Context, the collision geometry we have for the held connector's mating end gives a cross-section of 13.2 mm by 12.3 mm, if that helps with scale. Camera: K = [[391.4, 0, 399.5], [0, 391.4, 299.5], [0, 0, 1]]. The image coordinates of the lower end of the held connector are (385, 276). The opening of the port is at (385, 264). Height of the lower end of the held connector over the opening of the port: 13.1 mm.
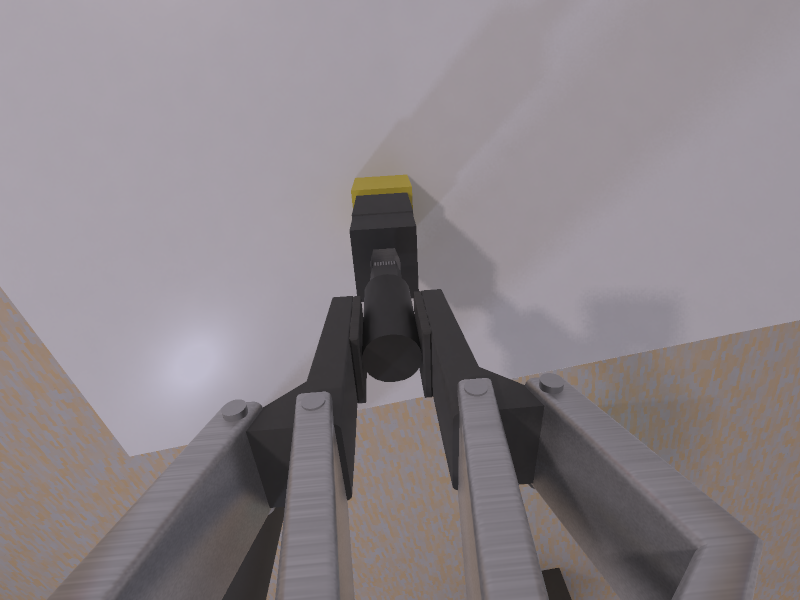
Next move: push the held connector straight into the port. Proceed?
Yes. It's lined up and straight, so slide it straight in.
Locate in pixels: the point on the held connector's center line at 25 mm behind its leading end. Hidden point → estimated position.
(388, 305)
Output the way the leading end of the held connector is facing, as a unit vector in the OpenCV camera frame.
[-0.06, -0.45, 0.89]
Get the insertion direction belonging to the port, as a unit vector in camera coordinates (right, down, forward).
[-0.05, -0.45, 0.89]
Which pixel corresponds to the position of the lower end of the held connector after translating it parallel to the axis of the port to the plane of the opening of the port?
(385, 264)
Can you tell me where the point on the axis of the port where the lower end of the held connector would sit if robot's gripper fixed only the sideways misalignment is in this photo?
(385, 276)
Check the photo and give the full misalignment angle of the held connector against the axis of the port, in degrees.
1
